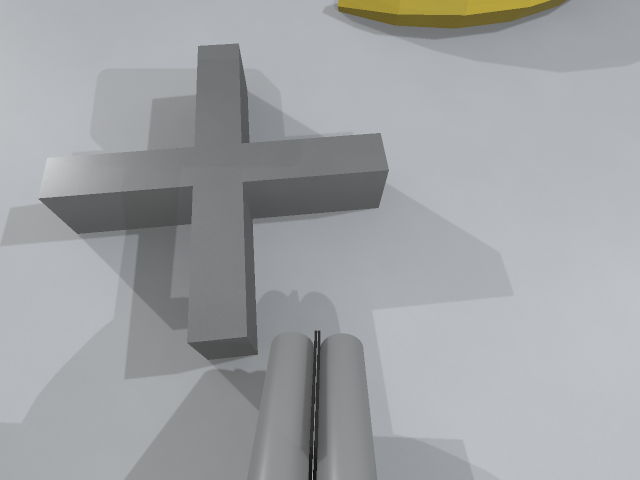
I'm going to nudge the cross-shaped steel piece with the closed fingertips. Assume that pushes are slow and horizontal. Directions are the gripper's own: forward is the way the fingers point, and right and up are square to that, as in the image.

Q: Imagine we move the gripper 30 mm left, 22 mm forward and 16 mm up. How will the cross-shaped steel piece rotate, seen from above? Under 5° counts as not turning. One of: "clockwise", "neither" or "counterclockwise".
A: clockwise

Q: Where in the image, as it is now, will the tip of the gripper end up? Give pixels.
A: (219, 260)

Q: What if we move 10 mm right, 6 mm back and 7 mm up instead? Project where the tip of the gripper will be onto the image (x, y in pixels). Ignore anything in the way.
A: (356, 356)

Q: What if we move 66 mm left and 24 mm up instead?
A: (47, 273)

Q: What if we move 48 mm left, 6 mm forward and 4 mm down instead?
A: (149, 349)
